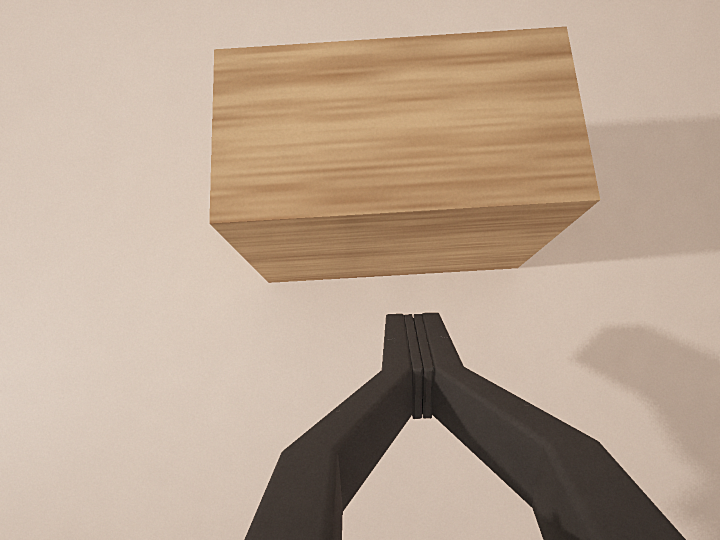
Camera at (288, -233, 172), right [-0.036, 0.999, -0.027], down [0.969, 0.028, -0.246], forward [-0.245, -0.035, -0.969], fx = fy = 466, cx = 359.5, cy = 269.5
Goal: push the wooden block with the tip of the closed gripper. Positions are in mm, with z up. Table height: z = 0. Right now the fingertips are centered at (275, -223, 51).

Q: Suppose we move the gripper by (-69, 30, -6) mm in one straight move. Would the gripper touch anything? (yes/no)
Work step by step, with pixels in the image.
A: Path of the gripper's tip: (412, 336) to (512, 113)
Height above the table: 51 mm to 45 mm
After 27 mm, a finger hits the wooden block at (430, 226).
Answer: yes
